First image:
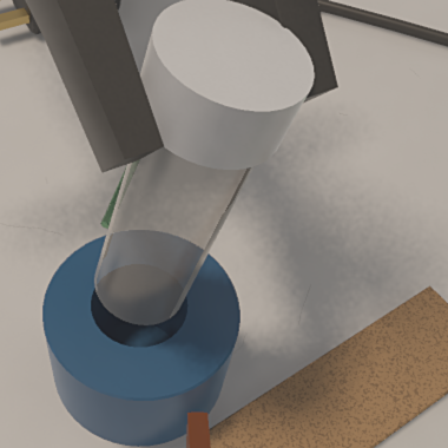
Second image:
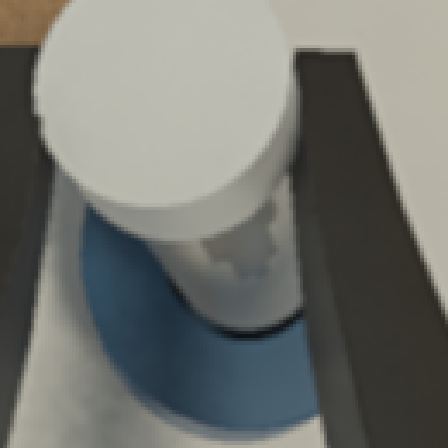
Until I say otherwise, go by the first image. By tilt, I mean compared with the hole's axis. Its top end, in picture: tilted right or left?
right
